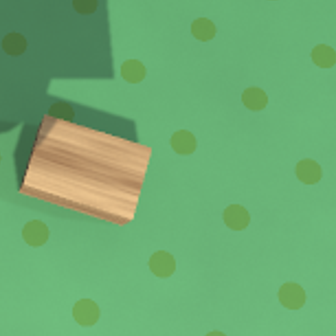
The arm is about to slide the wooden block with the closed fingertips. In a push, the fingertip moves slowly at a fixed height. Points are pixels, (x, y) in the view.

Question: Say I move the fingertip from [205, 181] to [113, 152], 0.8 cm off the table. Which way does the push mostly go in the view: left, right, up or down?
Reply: left

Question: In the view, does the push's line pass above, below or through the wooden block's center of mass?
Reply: Above it

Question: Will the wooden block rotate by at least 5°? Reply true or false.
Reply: true
